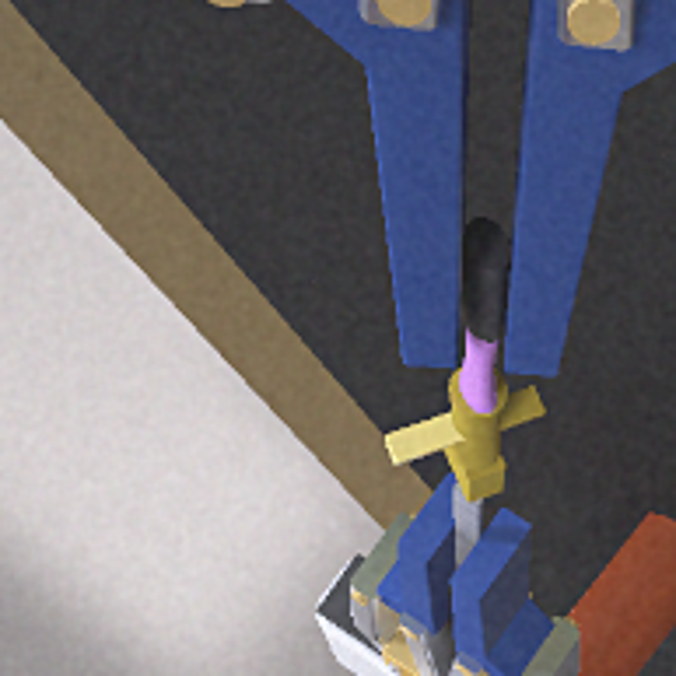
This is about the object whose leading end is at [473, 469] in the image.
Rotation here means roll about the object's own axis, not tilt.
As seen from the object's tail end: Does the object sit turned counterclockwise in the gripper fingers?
yes

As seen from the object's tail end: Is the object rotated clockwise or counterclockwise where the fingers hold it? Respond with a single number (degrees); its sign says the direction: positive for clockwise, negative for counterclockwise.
-26

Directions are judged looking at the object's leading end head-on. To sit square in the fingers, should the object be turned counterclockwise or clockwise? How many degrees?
counterclockwise, 26°

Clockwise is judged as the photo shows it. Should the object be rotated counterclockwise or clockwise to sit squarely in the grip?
clockwise
